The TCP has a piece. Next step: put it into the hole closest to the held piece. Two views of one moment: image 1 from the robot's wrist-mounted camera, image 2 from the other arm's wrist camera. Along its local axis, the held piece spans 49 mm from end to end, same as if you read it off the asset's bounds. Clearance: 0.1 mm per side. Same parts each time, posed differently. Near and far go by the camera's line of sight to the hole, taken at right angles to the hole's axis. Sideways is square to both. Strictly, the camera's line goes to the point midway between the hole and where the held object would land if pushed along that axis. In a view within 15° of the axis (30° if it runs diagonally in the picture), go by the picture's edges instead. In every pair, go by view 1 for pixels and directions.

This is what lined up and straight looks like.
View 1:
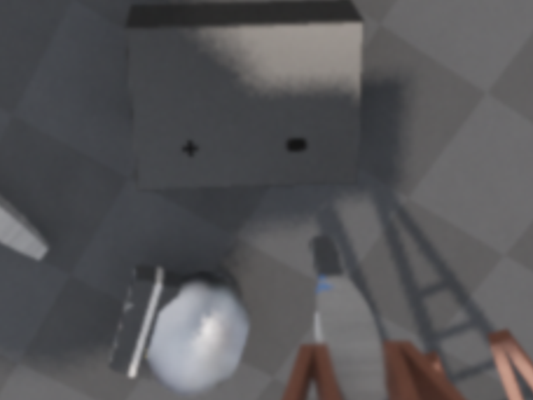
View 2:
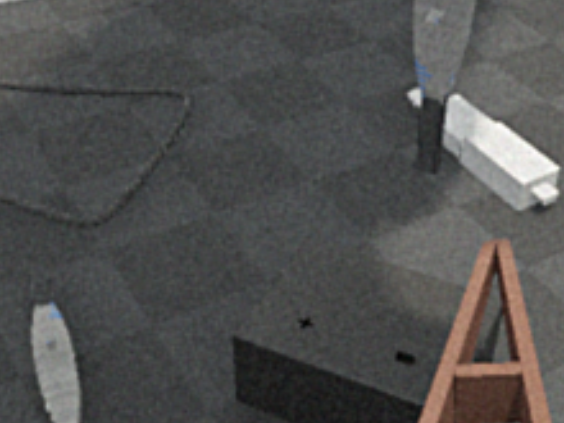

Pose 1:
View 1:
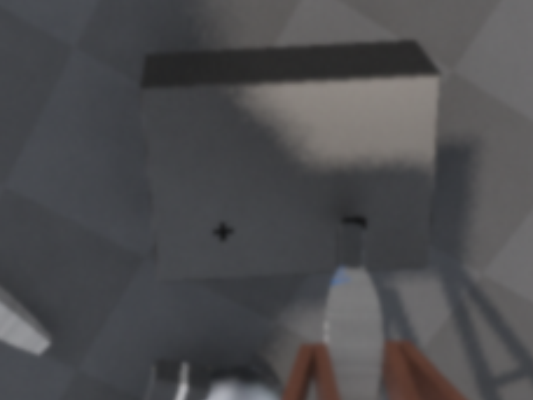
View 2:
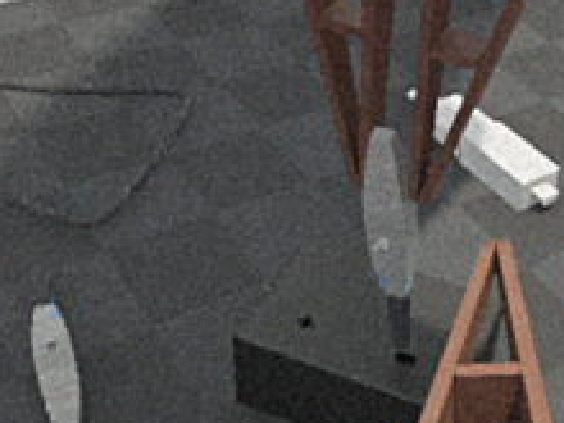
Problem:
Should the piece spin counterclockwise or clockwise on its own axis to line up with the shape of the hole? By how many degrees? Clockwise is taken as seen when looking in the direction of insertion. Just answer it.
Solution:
1° counterclockwise
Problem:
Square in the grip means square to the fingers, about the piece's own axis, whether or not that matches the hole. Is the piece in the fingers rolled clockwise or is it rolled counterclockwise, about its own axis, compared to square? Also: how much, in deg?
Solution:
0°
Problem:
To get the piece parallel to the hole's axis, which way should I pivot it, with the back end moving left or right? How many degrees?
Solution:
8° right

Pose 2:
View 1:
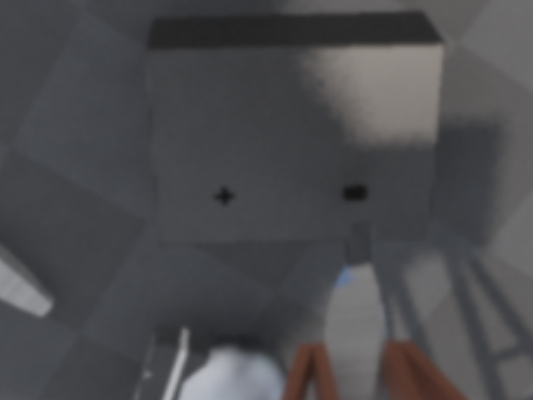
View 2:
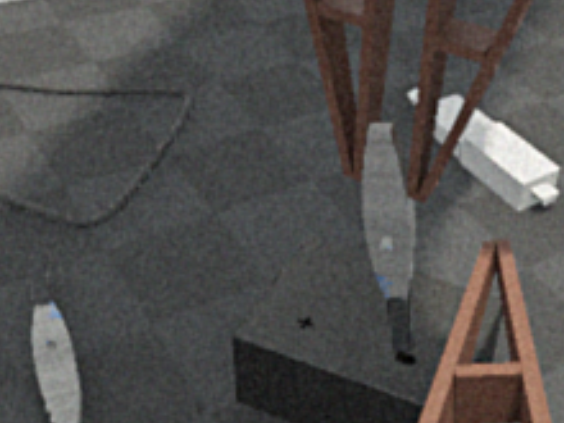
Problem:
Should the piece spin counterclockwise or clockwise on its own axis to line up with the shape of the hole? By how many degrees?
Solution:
13° clockwise
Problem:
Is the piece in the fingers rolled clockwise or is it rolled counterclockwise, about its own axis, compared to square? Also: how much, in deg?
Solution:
14° counterclockwise
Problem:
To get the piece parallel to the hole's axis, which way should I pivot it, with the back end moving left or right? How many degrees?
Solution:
8° right

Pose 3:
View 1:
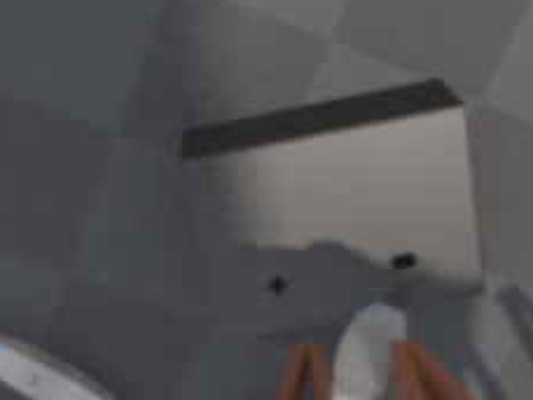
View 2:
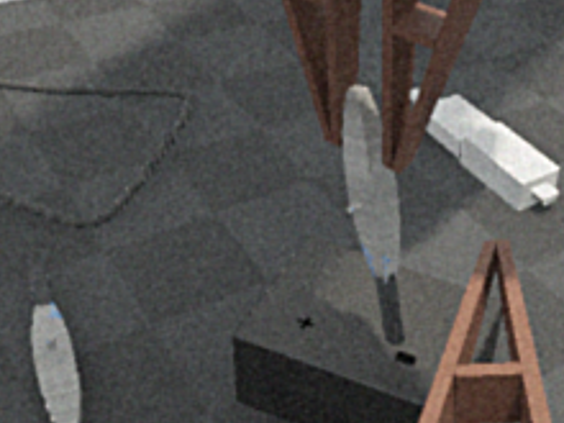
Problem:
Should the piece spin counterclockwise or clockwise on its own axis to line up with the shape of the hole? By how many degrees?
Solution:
27° counterclockwise
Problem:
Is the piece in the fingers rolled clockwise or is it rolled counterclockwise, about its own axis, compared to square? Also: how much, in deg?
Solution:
19° clockwise
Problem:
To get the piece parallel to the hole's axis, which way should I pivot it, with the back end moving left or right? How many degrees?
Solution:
13° right

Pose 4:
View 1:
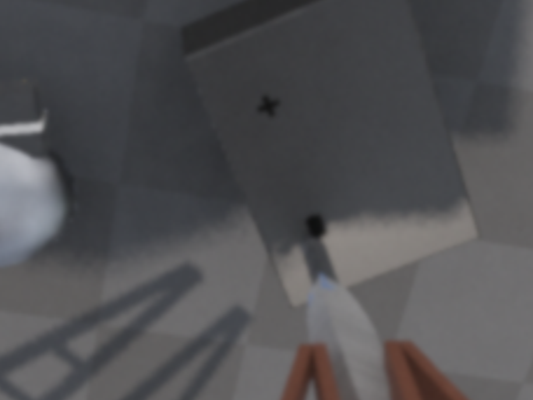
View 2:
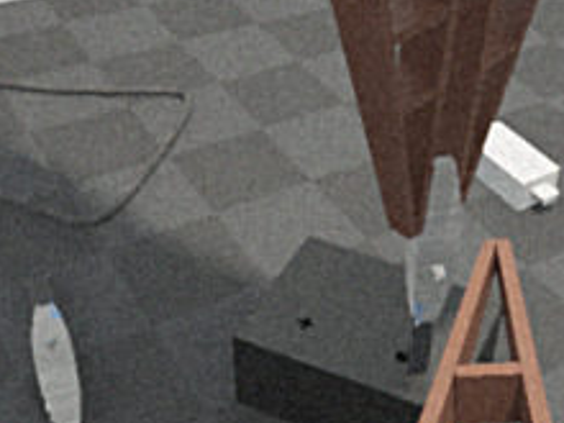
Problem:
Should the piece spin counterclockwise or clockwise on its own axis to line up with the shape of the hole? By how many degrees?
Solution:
40° clockwise
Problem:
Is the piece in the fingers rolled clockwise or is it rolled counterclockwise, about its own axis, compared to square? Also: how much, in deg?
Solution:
29° clockwise
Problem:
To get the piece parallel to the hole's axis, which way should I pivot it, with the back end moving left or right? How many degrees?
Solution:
0°

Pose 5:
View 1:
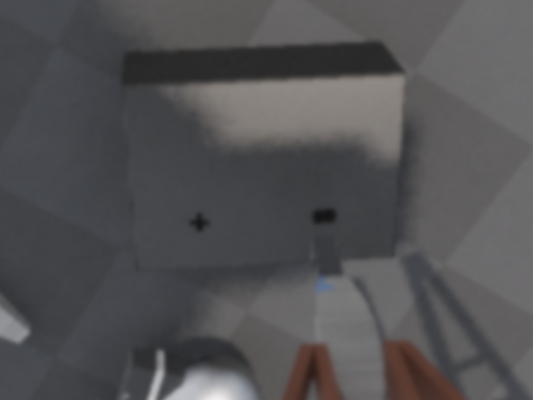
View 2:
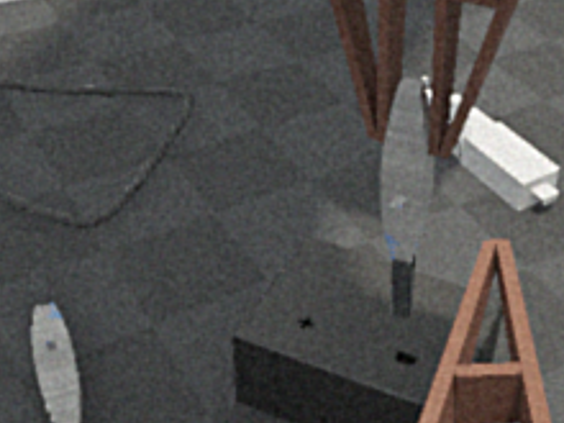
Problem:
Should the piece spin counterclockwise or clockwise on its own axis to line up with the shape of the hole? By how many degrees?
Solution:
2° clockwise
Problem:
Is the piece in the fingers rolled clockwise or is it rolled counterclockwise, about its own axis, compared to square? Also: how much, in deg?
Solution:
2° counterclockwise
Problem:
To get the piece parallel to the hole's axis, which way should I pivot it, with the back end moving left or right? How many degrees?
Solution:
2° right
